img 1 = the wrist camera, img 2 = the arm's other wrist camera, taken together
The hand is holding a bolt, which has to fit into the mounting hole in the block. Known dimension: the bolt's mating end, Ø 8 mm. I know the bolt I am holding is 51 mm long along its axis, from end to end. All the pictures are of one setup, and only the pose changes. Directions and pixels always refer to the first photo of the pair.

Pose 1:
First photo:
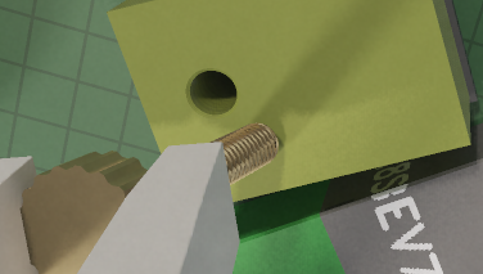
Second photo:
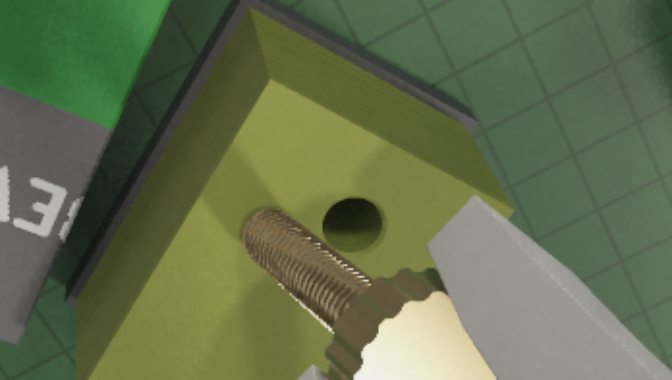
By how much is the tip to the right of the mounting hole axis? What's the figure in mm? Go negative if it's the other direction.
8.0
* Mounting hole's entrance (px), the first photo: (212, 93)

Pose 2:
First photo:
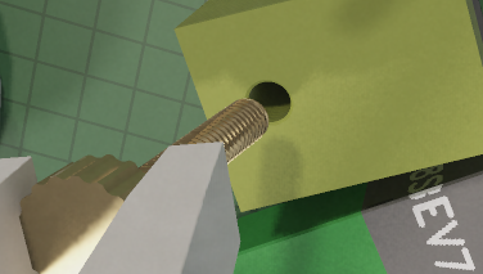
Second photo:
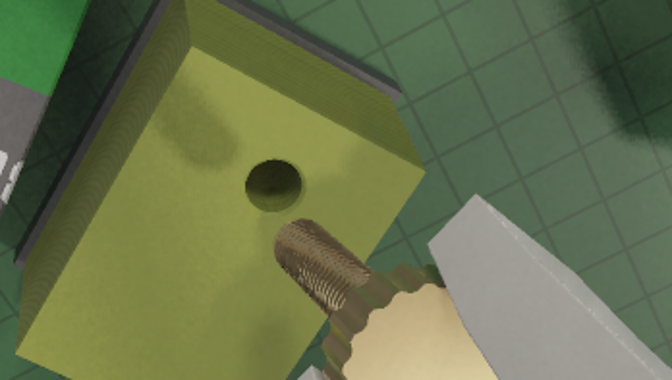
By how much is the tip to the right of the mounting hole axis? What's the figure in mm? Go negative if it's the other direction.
-0.3
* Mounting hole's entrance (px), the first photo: (269, 102)

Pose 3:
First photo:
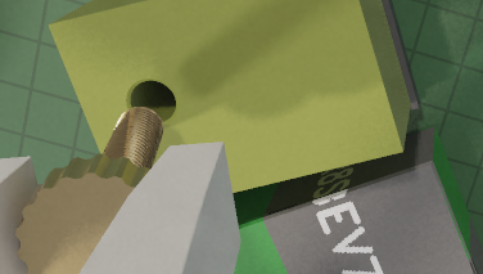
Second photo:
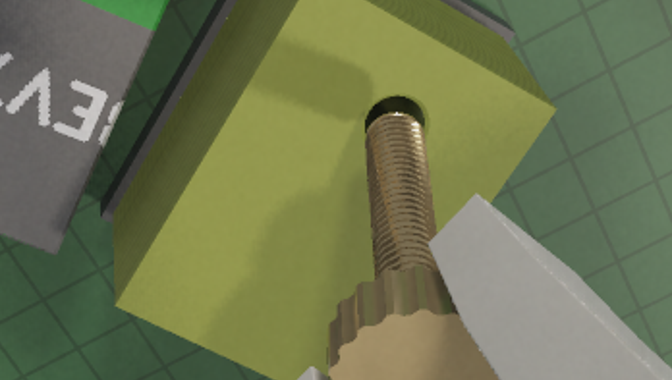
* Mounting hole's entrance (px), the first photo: (152, 103)

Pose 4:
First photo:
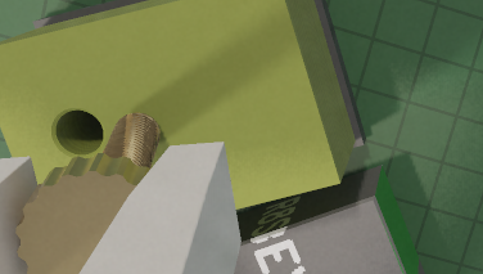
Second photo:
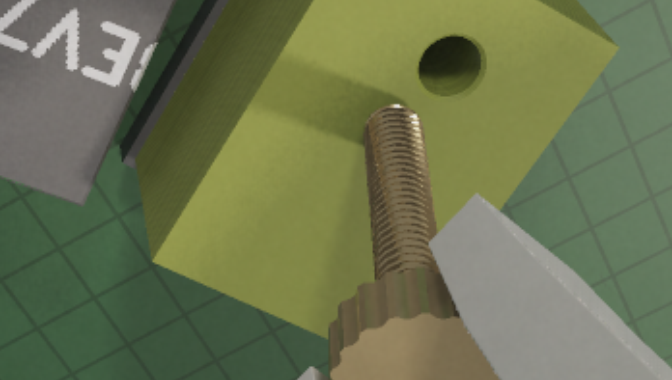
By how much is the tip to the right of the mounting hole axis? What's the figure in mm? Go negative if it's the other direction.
10.7
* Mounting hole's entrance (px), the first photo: (78, 133)

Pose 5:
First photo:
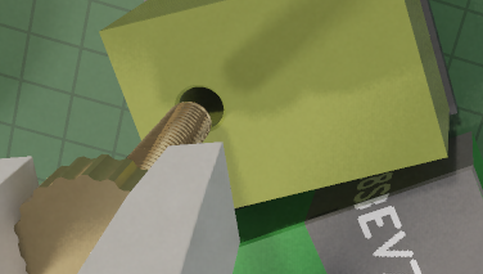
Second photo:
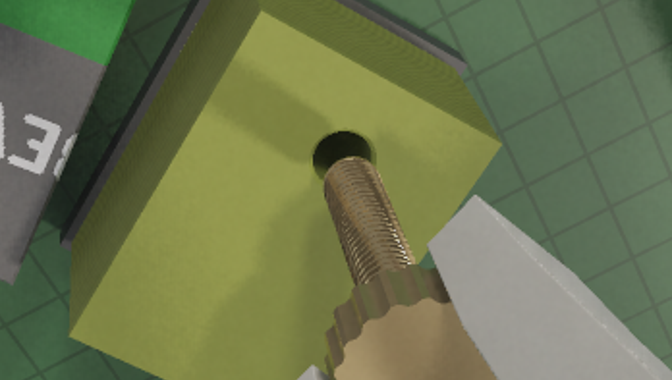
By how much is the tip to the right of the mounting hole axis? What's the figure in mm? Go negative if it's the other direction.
0.0
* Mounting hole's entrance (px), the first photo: (200, 108)

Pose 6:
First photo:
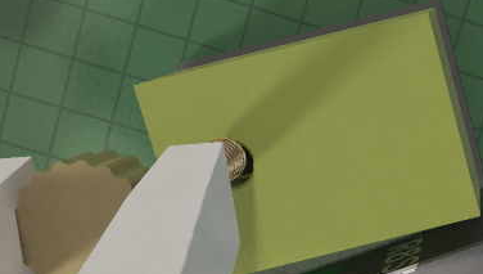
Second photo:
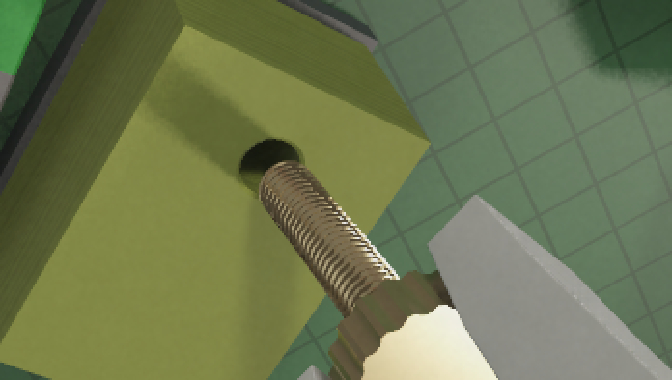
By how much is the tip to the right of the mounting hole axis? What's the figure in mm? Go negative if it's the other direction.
0.0
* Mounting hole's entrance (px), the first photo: (230, 165)
